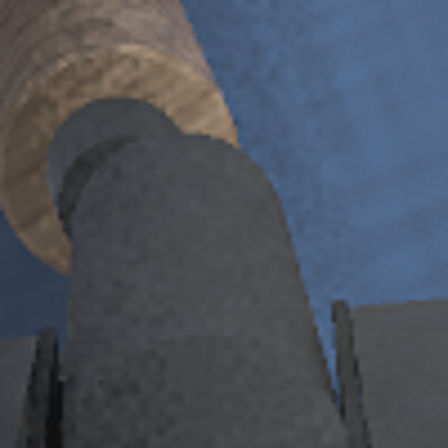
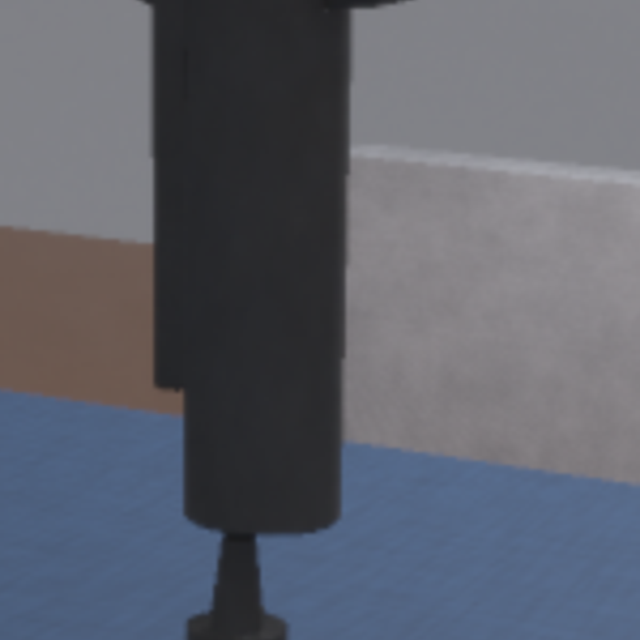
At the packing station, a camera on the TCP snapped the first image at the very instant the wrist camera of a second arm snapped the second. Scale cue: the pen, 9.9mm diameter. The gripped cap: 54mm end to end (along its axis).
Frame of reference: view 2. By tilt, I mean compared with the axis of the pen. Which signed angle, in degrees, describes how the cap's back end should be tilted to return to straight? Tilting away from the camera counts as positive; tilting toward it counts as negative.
-2°
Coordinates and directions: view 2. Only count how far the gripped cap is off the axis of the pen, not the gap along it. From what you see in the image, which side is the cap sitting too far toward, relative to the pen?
The right
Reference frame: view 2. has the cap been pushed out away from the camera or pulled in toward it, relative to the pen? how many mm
pulled in toward the camera, 1.9 mm
